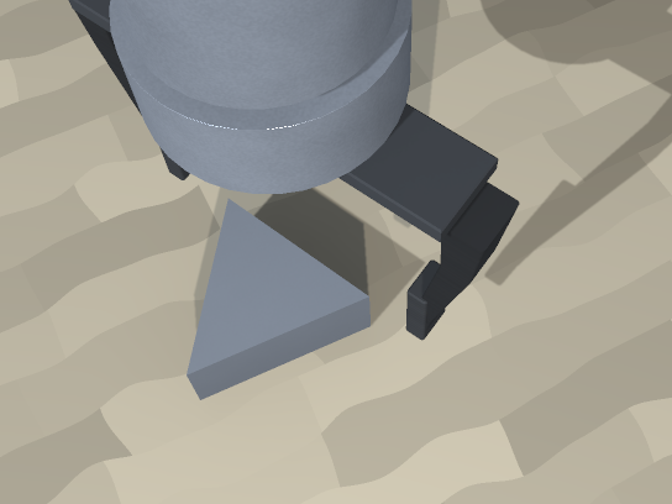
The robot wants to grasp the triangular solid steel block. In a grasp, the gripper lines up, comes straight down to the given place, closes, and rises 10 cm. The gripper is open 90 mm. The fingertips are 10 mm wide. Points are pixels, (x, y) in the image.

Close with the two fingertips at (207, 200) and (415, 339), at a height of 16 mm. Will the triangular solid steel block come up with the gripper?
Yes.
